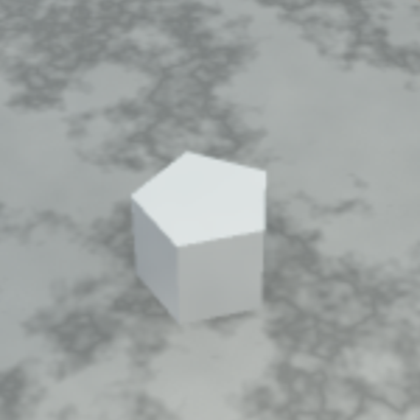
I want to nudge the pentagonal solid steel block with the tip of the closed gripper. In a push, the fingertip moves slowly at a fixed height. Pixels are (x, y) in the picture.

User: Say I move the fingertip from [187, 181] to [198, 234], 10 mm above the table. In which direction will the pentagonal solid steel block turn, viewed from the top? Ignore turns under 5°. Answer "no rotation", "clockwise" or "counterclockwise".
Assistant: counterclockwise
